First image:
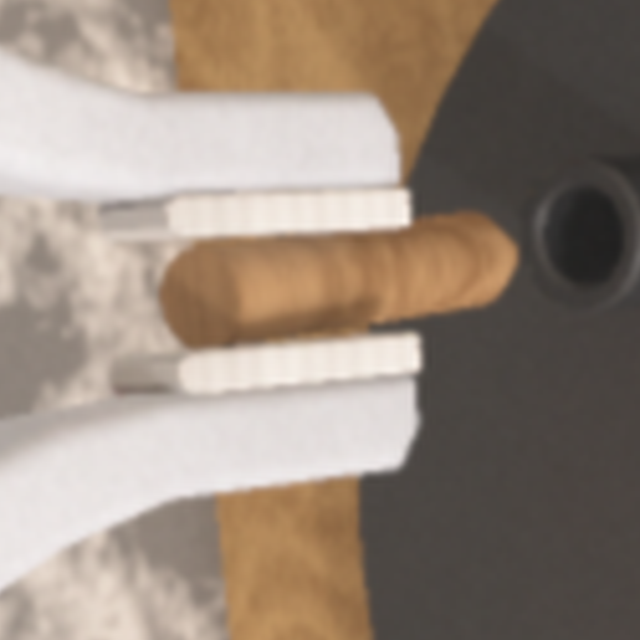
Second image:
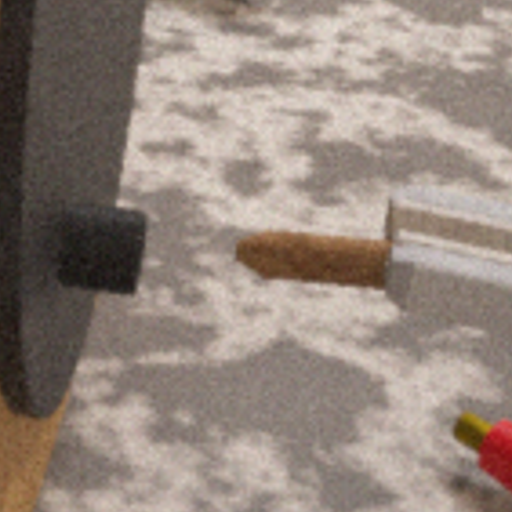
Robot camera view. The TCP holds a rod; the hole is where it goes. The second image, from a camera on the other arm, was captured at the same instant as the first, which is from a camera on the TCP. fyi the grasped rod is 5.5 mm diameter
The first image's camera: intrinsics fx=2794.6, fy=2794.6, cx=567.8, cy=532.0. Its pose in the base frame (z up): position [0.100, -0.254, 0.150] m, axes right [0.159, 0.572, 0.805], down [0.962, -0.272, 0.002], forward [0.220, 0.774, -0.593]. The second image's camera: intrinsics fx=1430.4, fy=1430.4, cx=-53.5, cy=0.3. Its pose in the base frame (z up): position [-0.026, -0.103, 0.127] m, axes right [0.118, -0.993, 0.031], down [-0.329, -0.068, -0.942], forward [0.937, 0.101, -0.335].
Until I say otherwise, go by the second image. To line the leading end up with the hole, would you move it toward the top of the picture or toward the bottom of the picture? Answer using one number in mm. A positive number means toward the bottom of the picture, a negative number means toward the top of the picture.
1.9

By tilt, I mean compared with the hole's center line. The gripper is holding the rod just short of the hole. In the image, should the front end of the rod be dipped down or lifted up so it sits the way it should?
up

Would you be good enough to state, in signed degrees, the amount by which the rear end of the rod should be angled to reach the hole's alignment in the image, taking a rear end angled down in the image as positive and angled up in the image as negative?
+3.2°
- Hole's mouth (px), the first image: (579, 236)
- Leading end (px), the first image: (503, 254)
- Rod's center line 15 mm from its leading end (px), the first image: (351, 277)
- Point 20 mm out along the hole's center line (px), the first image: (377, 254)
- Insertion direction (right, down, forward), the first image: [0.59, -0.14, 0.80]
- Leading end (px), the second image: (235, 251)
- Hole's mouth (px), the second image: (140, 254)
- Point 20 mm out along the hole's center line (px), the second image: (319, 281)
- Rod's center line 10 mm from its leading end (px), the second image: (326, 259)
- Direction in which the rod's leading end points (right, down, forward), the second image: [-0.97, -0.06, 0.22]
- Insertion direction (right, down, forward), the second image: [-0.97, -0.11, 0.23]
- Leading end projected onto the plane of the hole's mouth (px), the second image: (142, 237)
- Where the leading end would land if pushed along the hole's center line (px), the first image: (603, 244)
